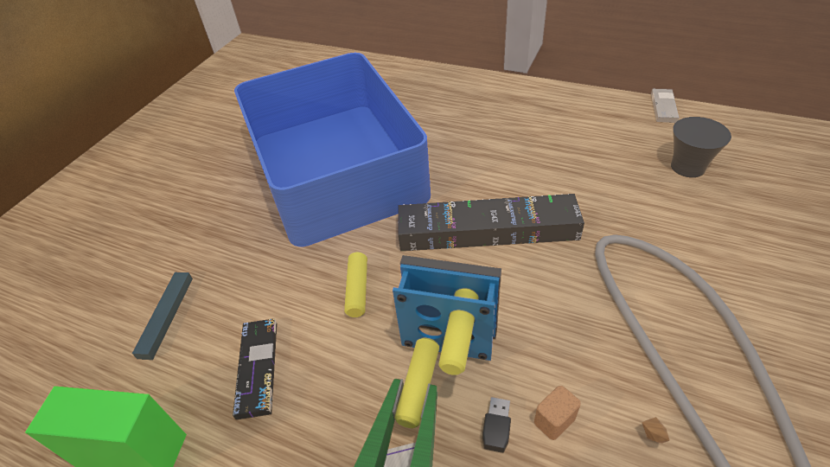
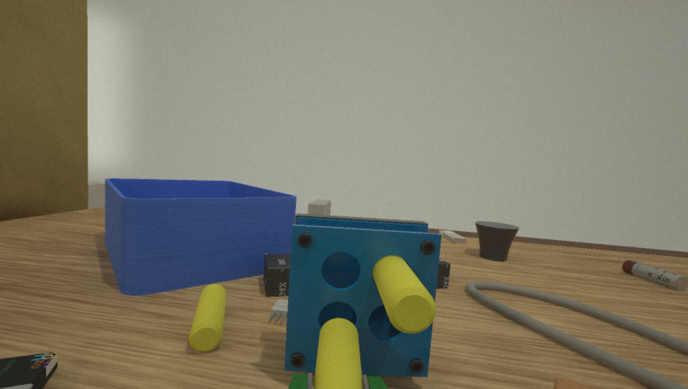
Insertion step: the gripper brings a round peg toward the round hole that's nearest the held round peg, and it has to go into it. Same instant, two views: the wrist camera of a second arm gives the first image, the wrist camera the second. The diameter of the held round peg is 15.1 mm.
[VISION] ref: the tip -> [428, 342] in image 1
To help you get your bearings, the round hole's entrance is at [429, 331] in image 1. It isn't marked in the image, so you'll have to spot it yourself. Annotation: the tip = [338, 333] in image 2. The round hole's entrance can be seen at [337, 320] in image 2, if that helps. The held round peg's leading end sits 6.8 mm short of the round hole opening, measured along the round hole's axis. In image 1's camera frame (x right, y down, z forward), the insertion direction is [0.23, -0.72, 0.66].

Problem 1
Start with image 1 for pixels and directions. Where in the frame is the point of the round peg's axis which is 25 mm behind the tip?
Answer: [418, 378]
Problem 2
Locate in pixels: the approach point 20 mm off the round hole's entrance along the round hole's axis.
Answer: [423, 358]
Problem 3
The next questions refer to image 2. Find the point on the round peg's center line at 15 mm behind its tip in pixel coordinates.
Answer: [338, 357]
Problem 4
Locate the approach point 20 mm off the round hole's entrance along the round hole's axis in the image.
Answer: [339, 346]
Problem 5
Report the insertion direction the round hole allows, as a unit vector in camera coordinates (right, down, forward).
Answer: [-0.03, -0.09, 1.00]
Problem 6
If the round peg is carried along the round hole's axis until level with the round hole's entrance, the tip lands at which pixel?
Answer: [338, 325]
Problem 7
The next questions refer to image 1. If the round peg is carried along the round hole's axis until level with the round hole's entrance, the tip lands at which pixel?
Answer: [430, 333]
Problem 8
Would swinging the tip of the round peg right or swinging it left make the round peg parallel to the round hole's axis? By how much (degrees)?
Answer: 1.1 deg left
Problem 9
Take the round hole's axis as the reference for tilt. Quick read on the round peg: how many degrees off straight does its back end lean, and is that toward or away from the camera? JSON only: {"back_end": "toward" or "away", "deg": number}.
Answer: {"back_end": "away", "deg": 3.3}
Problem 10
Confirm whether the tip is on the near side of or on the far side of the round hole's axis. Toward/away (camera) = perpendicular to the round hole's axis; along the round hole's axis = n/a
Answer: far side
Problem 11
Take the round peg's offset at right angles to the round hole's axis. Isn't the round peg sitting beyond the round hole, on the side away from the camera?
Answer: Yes
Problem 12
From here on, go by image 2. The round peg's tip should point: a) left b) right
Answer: a
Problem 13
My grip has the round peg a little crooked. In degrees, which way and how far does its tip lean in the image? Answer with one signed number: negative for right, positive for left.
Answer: -2.0°
